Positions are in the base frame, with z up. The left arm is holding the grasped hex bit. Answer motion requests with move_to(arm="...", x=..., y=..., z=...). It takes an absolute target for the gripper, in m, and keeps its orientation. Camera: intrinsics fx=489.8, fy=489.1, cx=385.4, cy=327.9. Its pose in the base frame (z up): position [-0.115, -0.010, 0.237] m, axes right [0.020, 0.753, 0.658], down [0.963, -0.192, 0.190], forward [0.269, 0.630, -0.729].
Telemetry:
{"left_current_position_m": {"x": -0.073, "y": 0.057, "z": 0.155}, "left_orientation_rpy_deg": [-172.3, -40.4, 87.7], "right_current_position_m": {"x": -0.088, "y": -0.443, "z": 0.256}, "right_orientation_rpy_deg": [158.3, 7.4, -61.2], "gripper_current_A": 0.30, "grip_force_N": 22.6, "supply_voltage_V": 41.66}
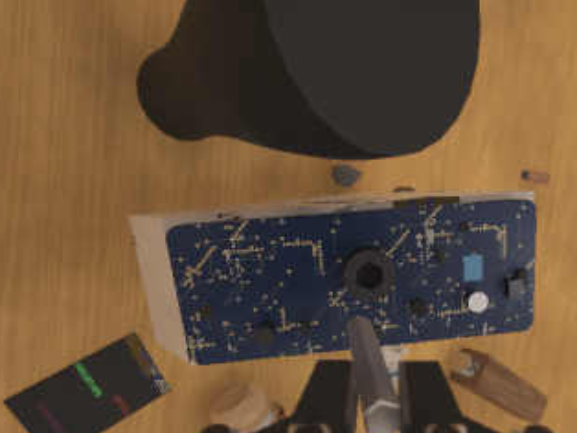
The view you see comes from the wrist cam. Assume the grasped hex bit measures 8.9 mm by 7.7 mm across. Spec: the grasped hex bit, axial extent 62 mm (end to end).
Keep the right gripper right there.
move_to(arm="right", x=-0.088, y=-0.443, z=0.256)
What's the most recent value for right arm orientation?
[158.3, 7.4, -61.2]
